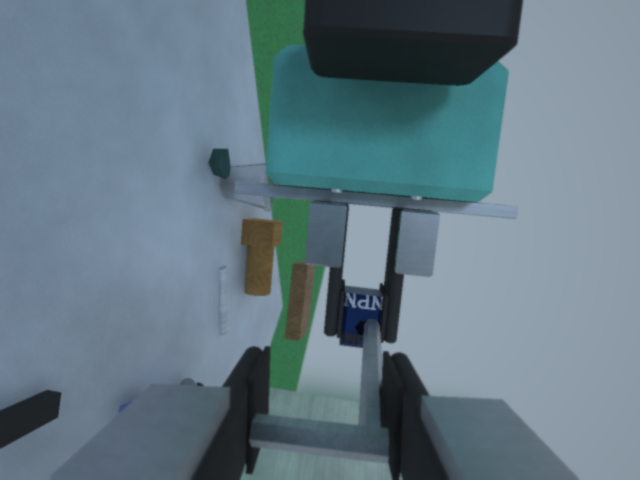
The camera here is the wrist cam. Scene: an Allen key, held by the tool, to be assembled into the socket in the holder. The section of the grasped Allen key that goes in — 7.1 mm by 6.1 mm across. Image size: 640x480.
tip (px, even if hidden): (372, 325)
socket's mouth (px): (363, 328)
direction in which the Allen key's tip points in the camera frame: [0.14, -0.08, 0.99]
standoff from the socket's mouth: 0.6 mm
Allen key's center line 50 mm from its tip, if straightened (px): (385, 373)
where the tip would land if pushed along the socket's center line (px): (371, 324)
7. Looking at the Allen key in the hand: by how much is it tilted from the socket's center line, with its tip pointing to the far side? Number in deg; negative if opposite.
-1
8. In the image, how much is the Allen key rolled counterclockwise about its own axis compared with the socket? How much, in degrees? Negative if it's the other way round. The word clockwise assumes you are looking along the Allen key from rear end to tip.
+4
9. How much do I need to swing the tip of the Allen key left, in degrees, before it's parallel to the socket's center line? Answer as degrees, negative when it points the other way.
+5
